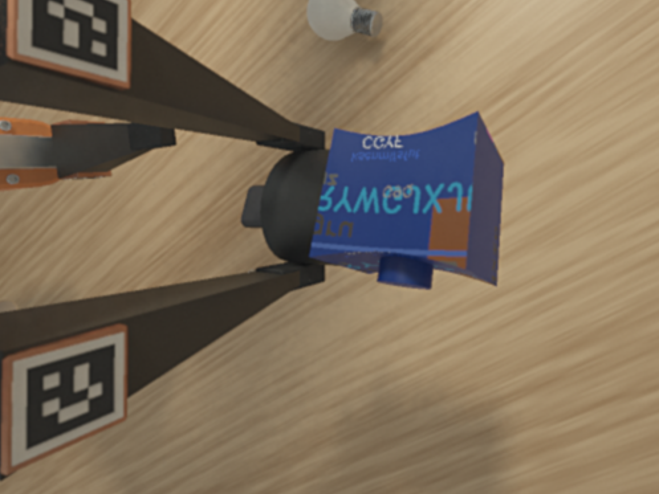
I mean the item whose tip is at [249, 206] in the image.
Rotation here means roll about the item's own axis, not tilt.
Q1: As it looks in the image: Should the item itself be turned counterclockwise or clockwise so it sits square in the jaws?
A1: Counterclockwise
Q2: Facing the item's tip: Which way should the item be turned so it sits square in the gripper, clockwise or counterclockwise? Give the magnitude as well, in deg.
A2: 17° clockwise
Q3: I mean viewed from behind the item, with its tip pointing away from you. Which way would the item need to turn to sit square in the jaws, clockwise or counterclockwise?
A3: Counterclockwise
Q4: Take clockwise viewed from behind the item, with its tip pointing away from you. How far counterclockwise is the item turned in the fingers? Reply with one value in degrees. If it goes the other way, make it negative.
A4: -17
